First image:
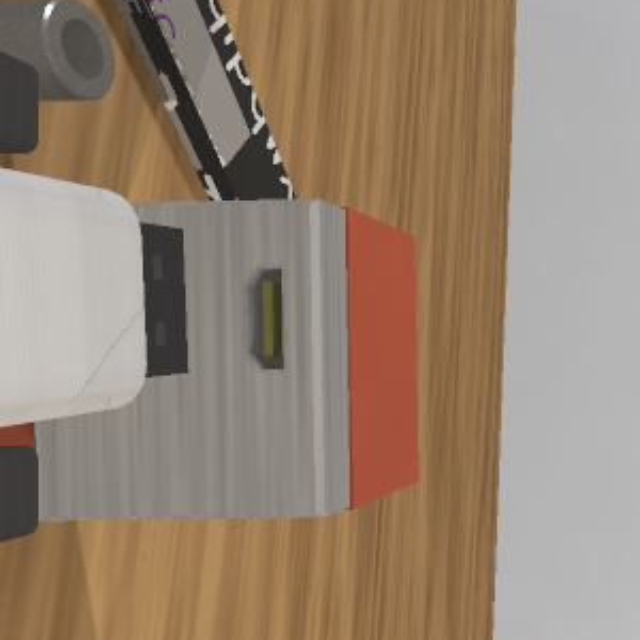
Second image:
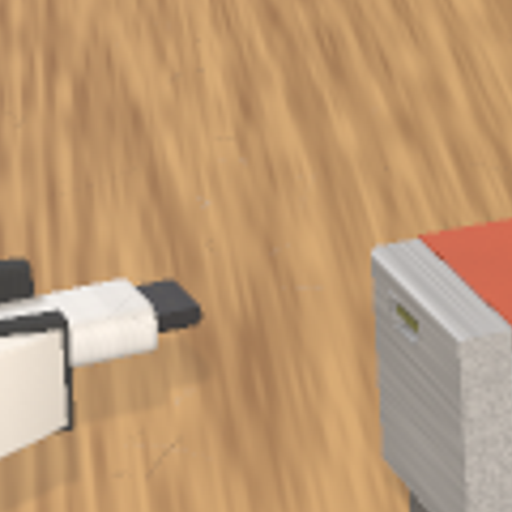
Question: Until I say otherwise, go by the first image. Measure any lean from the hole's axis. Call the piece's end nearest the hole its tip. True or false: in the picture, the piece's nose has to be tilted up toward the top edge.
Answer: False

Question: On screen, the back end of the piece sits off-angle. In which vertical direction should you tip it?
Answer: Up

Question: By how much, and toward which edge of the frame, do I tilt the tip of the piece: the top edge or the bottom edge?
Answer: 3.4° toward the bottom edge

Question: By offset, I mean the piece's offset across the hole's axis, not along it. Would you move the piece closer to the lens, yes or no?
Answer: No

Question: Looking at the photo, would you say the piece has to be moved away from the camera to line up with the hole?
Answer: Yes

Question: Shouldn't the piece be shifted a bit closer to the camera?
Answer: No
